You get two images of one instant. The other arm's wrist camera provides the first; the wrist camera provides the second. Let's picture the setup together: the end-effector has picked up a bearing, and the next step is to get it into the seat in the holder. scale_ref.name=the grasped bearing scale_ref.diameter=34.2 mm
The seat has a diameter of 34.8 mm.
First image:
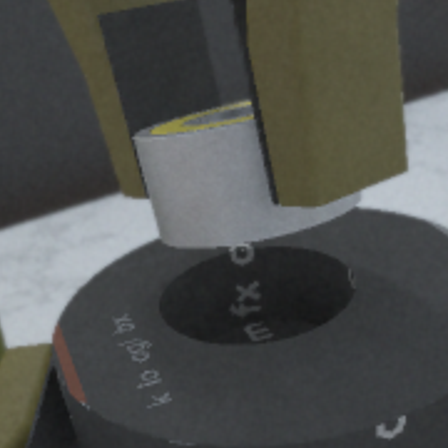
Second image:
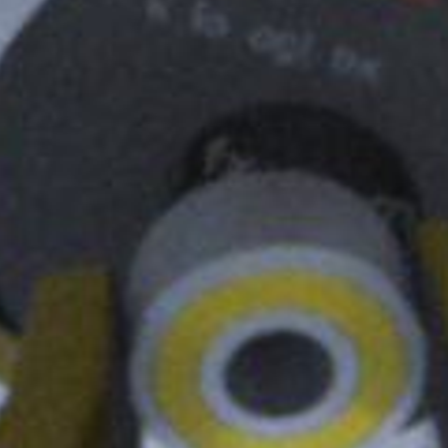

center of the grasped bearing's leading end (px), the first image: [260, 215]
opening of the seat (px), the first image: [257, 291]
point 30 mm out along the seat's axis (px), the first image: [233, 123]
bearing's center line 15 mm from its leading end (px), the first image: [241, 123]
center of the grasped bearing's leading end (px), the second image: [267, 292]
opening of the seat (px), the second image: [291, 223]
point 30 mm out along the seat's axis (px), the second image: [258, 351]
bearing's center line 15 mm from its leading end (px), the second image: [277, 365]
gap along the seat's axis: 14.1 mm
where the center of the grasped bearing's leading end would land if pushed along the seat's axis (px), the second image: [282, 237]
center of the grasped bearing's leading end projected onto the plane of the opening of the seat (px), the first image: [270, 289]

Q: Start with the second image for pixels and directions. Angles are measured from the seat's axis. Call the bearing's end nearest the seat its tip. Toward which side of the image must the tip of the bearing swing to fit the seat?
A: Right

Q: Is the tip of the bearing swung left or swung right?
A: It's swung left.

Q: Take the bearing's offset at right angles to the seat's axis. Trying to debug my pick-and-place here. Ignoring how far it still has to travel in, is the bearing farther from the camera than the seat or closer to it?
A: Farther

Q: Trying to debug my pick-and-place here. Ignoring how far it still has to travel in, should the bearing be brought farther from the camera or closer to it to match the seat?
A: Closer
